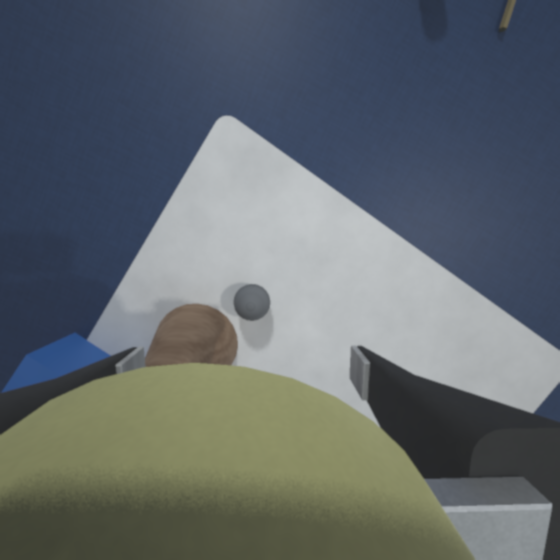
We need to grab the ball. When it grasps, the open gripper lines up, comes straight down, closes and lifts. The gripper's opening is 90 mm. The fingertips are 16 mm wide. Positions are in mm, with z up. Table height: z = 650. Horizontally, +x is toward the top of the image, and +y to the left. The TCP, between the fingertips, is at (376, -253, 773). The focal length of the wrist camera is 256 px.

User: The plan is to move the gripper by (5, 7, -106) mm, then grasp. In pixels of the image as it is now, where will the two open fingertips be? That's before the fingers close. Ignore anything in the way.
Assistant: (197, 299) and (304, 299)

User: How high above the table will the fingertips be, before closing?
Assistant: 16 mm

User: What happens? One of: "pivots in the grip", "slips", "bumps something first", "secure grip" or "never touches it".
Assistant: secure grip

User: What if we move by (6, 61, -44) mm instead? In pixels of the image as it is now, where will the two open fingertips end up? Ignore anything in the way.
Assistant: (77, 321) and (228, 320)

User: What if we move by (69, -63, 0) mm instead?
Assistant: (290, 199) and (506, 202)
